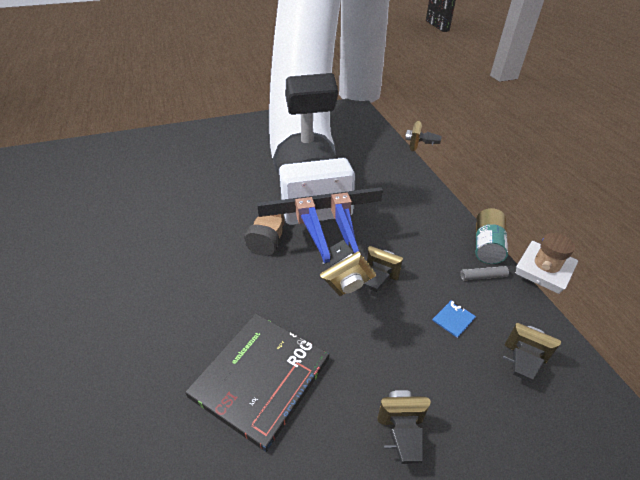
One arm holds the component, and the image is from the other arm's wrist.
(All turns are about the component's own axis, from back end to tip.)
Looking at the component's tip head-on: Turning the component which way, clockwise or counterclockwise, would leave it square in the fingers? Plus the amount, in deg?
30° clockwise
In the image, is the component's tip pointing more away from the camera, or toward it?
Toward
